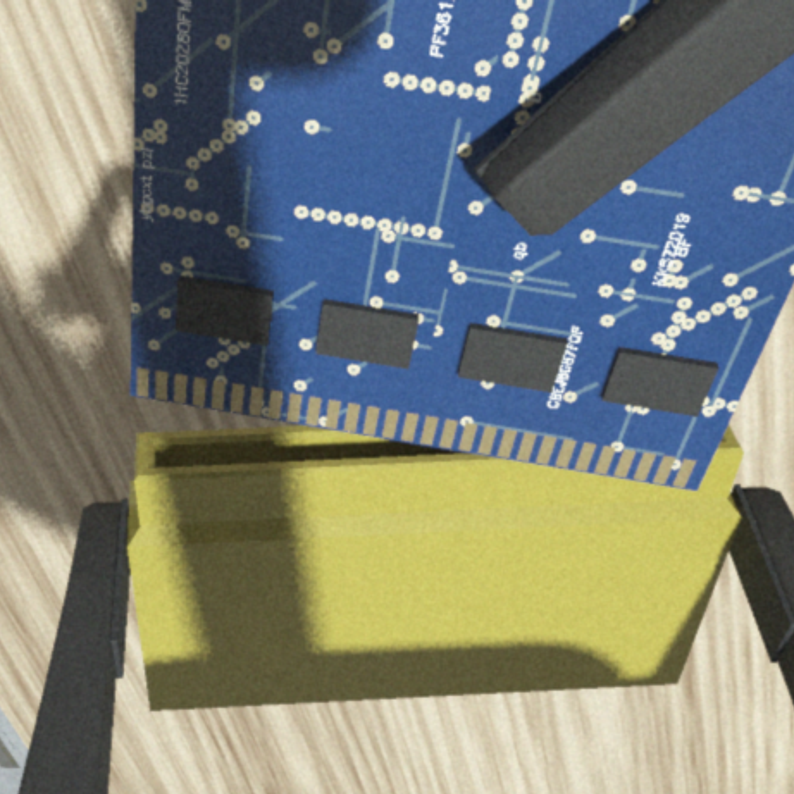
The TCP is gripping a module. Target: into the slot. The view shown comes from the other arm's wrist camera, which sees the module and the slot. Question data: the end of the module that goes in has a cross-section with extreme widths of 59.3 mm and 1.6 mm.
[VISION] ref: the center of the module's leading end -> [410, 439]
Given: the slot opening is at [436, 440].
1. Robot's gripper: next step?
Tilt the module's tail end 5.6° to the left, pivoting on its leading end. Twist it 12.1° anticlockwise, as seen from its tail end. Shift the module 2.7 mm to the right and 4.6 mm away from the viewer. Then slide it straight in.
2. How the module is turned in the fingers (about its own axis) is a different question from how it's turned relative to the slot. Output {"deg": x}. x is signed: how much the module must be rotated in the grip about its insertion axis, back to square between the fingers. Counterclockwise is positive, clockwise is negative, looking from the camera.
{"deg": 20.8}
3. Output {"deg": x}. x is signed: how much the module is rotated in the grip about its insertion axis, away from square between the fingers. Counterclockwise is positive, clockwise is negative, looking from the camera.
{"deg": -20.8}
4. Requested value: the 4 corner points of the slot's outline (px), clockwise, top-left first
[154, 441], [709, 416], [720, 438], [153, 464]
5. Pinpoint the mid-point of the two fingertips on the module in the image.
[482, 173]
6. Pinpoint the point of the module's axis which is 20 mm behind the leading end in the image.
[447, 273]
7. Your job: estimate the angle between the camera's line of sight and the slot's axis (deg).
49.5
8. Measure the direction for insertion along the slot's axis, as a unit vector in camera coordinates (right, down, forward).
[0.02, 0.71, 0.70]
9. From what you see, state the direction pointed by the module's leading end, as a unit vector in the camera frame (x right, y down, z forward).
[-0.08, 0.72, 0.69]
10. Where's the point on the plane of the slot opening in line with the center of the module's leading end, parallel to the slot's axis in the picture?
[407, 465]
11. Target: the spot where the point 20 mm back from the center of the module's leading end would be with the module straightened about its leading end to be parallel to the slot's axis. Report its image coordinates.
[426, 275]
